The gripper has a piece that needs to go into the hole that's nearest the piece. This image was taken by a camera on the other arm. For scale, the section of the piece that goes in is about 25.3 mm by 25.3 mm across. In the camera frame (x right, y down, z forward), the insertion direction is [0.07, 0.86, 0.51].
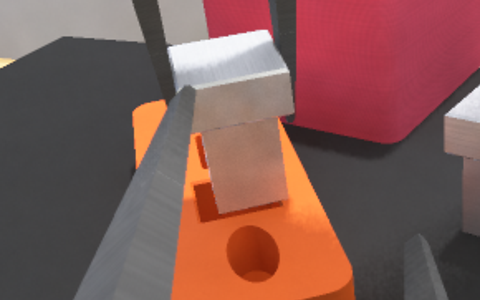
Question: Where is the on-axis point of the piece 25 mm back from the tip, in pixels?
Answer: [238, 130]
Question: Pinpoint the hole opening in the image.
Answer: [235, 193]
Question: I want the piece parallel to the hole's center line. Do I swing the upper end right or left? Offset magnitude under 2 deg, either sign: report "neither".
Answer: neither
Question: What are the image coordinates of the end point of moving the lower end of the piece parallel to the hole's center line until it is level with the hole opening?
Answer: [249, 194]
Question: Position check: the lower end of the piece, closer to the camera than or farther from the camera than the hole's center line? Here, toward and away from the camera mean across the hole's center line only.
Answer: closer
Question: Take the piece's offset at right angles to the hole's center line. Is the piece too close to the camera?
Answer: Yes.
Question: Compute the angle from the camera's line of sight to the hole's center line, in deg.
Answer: 60
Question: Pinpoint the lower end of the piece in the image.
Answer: [248, 189]
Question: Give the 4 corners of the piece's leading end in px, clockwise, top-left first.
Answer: [212, 179], [273, 165], [286, 199], [221, 214]
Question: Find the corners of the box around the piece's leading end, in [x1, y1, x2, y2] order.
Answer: [212, 165, 286, 214]
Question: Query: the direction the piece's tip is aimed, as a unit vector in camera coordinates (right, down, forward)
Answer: [0.07, 0.82, 0.57]
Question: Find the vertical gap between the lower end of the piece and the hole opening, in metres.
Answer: 0.002
